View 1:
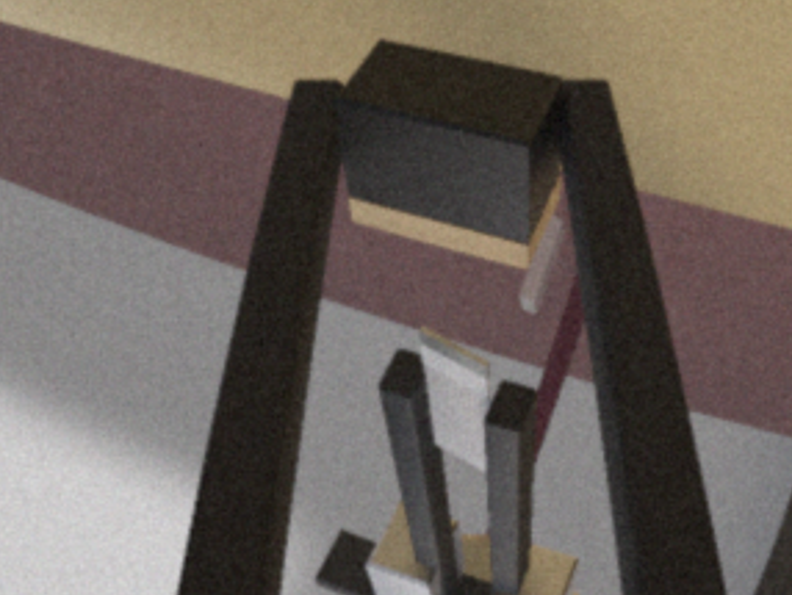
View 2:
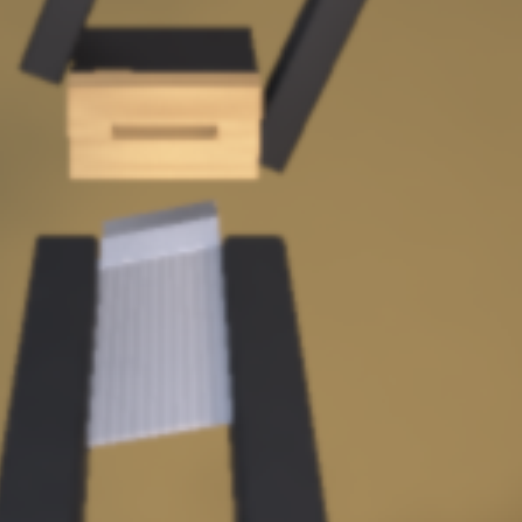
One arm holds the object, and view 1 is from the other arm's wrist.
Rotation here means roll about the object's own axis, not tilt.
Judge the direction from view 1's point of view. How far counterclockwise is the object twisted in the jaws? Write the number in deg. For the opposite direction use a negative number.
-13
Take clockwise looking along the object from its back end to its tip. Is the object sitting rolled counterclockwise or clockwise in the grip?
Counterclockwise
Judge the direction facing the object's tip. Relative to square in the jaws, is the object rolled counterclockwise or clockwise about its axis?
Clockwise
